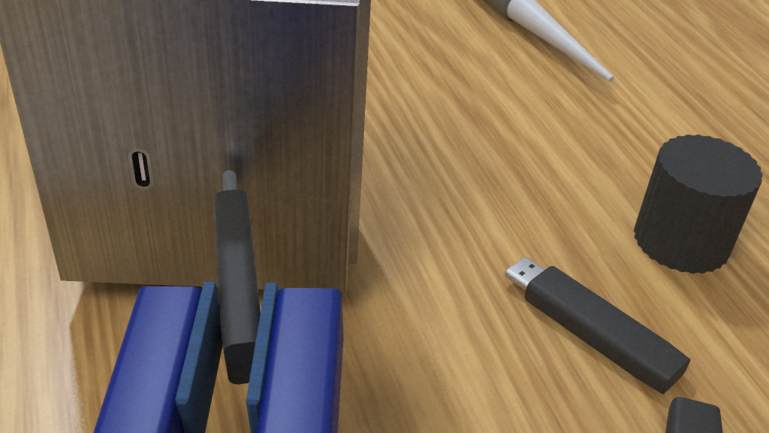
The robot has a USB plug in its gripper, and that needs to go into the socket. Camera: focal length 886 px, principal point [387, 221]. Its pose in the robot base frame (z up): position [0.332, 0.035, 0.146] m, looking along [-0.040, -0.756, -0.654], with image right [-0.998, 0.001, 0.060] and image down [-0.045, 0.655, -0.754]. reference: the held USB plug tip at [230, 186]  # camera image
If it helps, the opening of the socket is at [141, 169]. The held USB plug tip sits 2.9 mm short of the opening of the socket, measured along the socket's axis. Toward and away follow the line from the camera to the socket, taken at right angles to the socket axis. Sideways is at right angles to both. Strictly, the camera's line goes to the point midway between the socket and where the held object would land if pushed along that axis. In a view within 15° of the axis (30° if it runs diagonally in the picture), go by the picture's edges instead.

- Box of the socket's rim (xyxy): [131, 151, 150, 186]
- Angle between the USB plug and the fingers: 11°
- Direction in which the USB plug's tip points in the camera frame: [-0.18, -0.64, 0.74]
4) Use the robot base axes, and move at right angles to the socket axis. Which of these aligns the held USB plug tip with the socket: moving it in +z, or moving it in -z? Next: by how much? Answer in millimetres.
+z, 1 mm
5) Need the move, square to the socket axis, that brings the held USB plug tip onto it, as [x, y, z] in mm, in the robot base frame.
[17.4, 0.0, 1.0]
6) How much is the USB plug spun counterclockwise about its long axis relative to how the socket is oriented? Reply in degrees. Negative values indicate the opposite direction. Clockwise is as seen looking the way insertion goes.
3
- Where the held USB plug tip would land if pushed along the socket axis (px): [232, 177]
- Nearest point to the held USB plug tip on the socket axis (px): [137, 178]
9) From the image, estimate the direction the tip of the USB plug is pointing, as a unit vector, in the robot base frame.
[0.18, -0.98, -0.01]
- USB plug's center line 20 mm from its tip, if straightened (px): [215, 259]
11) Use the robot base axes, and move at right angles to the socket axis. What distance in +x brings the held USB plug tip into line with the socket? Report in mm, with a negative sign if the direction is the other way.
17
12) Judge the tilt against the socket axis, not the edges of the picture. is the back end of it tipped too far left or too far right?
right
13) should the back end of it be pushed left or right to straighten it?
left
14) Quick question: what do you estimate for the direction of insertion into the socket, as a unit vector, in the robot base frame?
[0.00, -1.00, 0.00]
